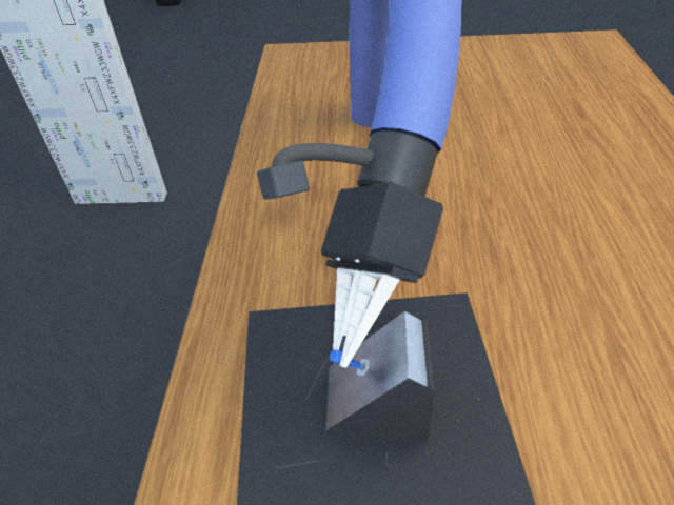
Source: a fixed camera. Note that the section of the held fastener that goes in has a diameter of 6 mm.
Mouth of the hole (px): [362, 366]
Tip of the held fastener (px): [359, 365]
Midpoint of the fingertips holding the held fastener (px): [339, 364]
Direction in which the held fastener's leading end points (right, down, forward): [0.73, 0.40, 0.55]
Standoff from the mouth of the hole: 3 mm
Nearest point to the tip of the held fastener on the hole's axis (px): [359, 365]
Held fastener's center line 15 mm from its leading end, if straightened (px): [345, 358]
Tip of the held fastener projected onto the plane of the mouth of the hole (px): [361, 367]
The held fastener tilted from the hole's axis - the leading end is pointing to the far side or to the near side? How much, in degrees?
Far side, 10 deg
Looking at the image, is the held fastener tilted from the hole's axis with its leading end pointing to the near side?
No
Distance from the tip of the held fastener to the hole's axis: 0 mm
